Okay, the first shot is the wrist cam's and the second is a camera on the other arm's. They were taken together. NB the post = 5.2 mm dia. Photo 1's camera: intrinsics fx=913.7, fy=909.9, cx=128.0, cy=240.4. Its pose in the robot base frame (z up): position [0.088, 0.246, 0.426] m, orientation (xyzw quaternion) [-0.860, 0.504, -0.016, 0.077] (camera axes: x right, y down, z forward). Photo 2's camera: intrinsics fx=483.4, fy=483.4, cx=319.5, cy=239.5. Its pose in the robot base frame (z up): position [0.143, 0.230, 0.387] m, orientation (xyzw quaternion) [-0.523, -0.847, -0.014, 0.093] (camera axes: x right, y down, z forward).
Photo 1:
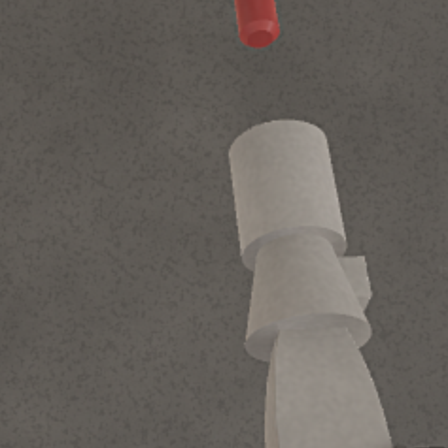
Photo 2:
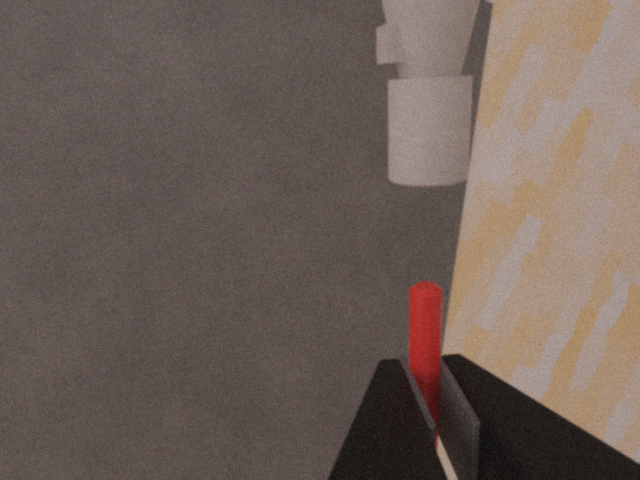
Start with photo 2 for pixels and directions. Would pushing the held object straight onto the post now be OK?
Yes. It's lined up and straight, so push it straight on.
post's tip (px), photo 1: (260, 39)
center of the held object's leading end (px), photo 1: (277, 147)
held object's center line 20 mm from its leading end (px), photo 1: (300, 296)
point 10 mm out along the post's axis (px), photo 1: (269, 99)
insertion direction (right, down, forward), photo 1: [-0.05, -0.86, 0.50]
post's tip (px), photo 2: (425, 285)
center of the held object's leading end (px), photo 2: (427, 179)
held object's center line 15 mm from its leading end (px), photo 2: (429, 73)
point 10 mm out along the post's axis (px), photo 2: (426, 226)
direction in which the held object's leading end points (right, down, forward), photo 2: [0.05, 0.95, 0.31]
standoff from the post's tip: 17 mm
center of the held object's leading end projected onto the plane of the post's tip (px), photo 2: (425, 285)
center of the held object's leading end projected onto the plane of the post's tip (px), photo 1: (260, 39)
